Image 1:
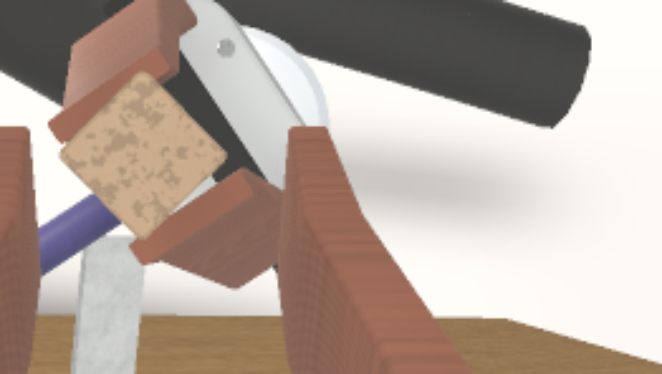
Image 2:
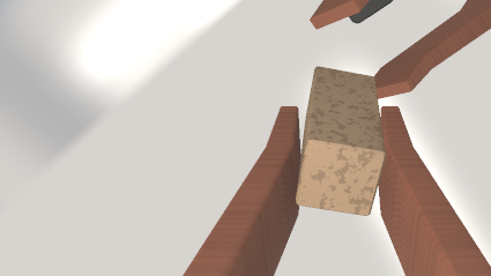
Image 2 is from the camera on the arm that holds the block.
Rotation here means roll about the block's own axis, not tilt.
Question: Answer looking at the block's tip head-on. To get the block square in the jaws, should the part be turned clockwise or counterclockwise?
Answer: clockwise
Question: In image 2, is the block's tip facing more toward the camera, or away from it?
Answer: away
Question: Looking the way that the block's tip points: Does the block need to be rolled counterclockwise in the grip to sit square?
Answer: yes
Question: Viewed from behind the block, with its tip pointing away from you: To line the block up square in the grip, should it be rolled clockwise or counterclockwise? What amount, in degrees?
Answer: counterclockwise, 11°
